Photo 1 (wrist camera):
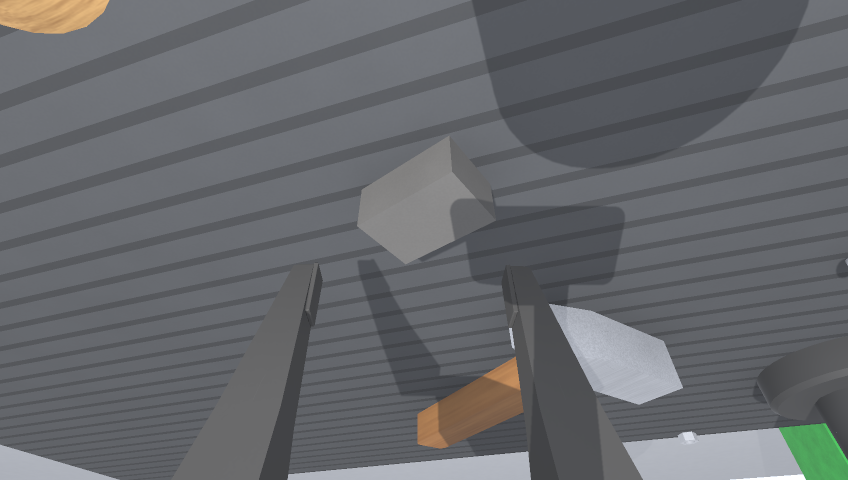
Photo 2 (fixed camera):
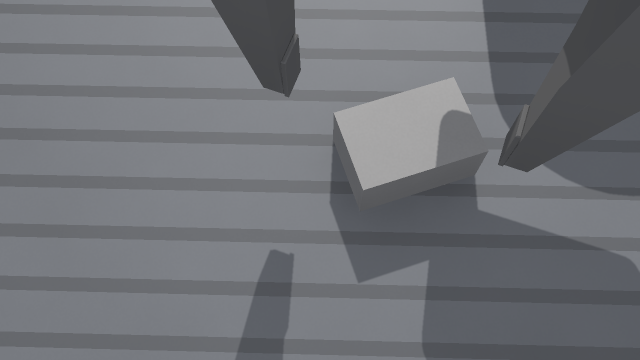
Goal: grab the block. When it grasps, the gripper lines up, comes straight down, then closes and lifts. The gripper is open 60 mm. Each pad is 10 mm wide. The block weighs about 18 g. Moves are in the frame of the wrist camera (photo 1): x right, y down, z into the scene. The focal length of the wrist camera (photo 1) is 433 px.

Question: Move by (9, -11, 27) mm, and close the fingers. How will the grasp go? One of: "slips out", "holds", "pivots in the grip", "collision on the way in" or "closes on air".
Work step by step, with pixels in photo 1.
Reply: Open fingertips: (359, 237) and (512, 239)
Their height above the table: 10 mm
Way in: clear.
The fingers overlap it by 9 mm from their tips.
They meet a corner or a slope.
That's too steep for friction to hold.
Answer: slips out

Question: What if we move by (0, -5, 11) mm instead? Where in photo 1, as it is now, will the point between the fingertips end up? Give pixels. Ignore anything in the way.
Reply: (413, 254)

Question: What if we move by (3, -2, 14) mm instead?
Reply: (420, 262)

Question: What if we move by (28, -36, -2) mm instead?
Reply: (498, 162)

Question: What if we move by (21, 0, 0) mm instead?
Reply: (475, 272)

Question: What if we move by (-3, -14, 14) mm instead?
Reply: (406, 230)

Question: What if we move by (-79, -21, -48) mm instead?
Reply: (47, 192)

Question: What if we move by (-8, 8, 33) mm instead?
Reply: (394, 286)
